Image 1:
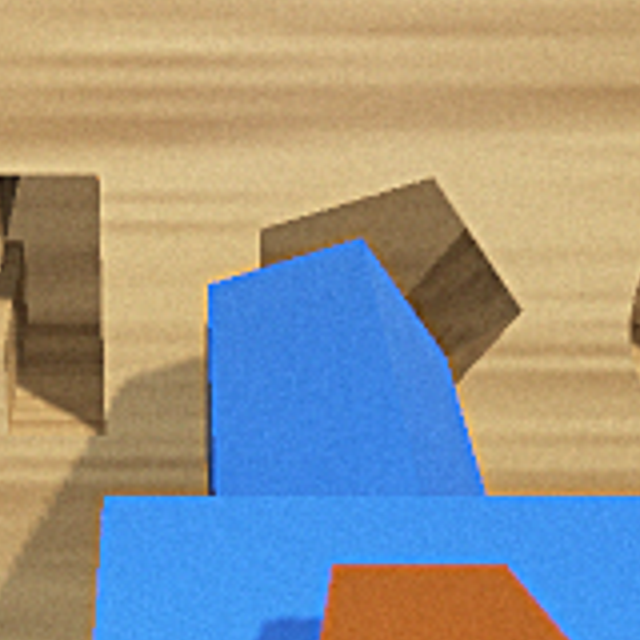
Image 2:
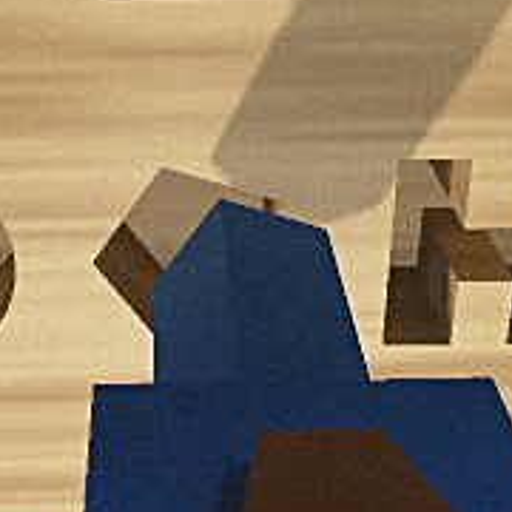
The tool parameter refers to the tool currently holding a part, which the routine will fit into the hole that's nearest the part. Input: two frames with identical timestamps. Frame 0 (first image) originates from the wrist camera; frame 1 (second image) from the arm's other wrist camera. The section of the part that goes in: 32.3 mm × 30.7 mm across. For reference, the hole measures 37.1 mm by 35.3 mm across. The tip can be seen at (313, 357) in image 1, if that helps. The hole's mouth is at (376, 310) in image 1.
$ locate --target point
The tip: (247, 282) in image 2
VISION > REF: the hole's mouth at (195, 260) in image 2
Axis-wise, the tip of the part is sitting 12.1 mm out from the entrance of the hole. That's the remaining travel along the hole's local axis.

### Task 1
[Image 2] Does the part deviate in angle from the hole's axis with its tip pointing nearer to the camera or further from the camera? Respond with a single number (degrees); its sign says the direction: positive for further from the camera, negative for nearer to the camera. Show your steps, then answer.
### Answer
If it were straight, the part would be seen about 25° from end-on
It's seen about 26° from end-on
Its rear end leans 26 - 25 = 1° further from the camera, so its tip points nearer to the camera
Final answer: -1
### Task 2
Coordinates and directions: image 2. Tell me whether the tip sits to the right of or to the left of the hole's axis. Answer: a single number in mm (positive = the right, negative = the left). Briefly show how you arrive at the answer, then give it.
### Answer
Tip at (247, 282), hole at (195, 260)
Gap along the axis ≈ 12.1 mm
Pushed straight in, it lands at (243, 255)
Its miss has a component of 48.8 px to the right
Scale that way ≈ 5.31 px/mm
Offset = 48.8 / 5.31 = 9.2 mm
Final answer: 9.2
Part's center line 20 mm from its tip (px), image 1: (324, 430)
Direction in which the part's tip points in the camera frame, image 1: [0.00, -0.55, 0.84]
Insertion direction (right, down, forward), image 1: [0.00, -0.55, 0.83]
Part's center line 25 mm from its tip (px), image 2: (257, 348)
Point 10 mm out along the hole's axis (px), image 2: (196, 283)
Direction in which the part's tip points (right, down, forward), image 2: [0.00, -0.55, 0.84]
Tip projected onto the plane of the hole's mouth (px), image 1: (308, 317)
